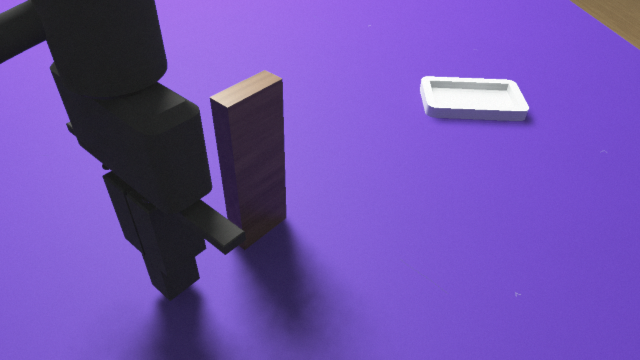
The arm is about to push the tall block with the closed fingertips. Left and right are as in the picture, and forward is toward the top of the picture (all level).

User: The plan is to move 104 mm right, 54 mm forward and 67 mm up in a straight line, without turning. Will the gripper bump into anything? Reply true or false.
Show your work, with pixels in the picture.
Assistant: Path of the gripper's tip: [176, 282] to [349, 145]
Height above the table: 7 mm to 73 mm
After 45 mm, a finger hits the tall block at [233, 148].
Answer: true
